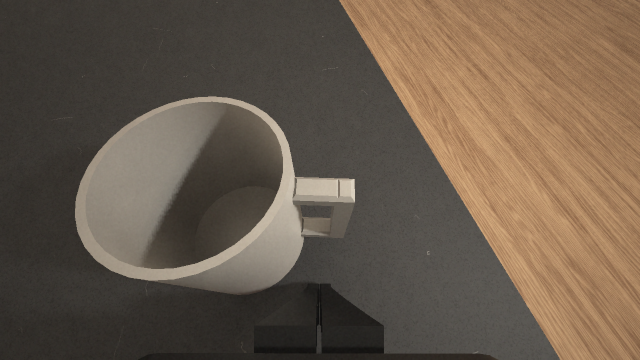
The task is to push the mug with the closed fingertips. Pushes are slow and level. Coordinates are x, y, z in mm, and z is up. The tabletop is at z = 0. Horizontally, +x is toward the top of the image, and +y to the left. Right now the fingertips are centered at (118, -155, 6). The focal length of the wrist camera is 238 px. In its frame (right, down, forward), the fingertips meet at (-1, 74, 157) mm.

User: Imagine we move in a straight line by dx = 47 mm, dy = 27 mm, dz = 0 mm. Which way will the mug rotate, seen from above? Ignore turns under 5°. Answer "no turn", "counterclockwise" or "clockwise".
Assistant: counterclockwise
